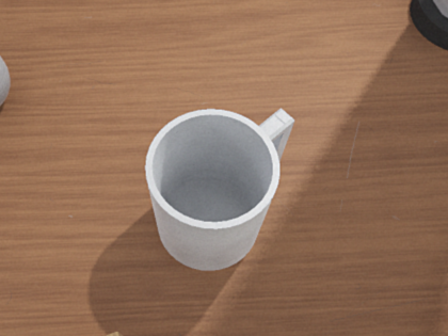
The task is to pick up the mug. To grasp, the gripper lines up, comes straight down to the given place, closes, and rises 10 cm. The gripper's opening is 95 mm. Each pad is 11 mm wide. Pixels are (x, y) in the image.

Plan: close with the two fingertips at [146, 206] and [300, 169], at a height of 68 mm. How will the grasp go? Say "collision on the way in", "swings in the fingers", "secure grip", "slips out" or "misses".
secure grip
